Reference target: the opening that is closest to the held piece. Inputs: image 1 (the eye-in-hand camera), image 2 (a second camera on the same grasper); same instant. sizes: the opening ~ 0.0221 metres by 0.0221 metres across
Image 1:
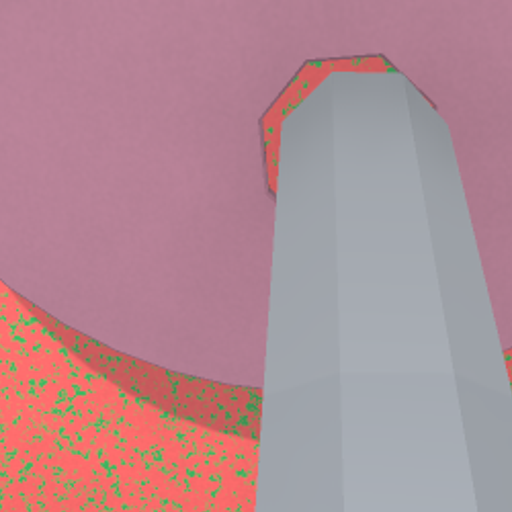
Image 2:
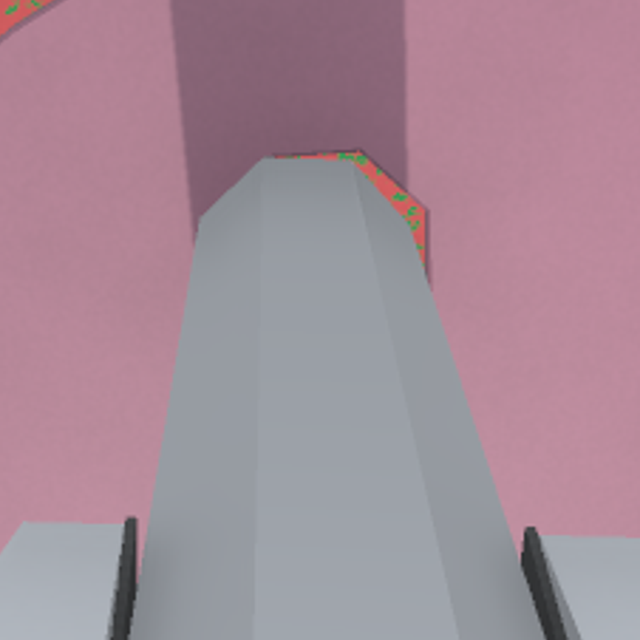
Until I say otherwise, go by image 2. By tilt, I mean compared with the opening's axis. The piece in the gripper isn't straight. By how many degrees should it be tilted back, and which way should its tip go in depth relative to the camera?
4°, tip toward the camera

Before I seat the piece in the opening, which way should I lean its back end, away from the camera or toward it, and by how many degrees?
Away from the camera, by 4 degrees.

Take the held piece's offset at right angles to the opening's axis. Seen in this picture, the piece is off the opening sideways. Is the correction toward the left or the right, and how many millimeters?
Toward the right, 1.7 mm
